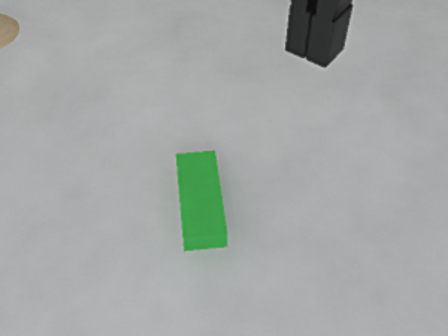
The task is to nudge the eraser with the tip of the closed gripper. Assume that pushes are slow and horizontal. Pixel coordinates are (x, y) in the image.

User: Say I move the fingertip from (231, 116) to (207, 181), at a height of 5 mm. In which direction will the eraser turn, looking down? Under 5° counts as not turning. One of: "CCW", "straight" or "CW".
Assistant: straight

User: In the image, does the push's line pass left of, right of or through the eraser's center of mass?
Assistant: Through it

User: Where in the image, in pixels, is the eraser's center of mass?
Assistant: (200, 198)

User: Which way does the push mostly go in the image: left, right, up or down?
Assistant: down
